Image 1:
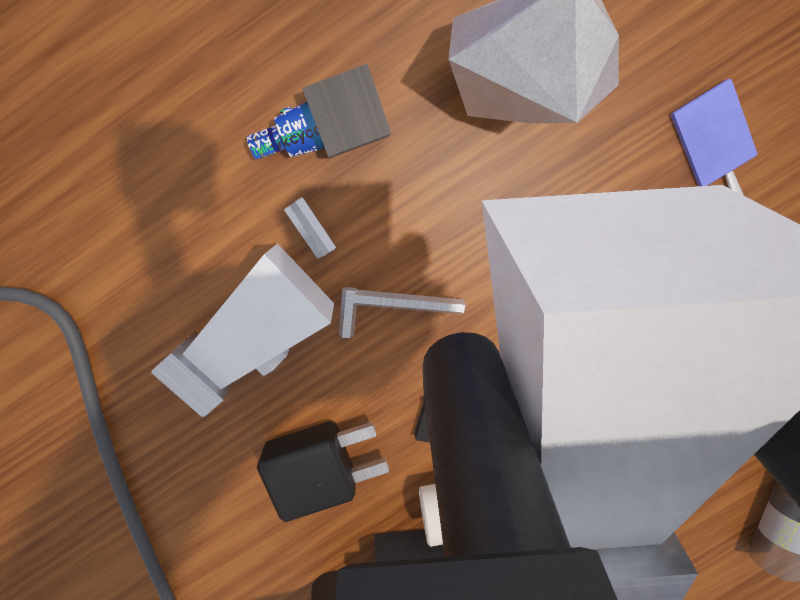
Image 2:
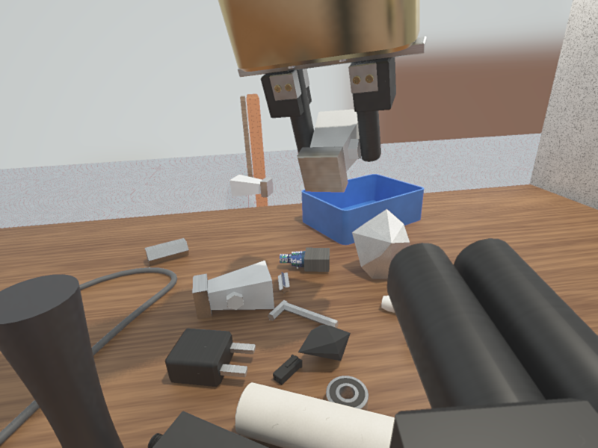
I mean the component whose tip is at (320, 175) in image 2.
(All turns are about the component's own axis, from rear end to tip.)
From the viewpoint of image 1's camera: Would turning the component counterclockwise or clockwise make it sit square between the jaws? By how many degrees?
0.0°
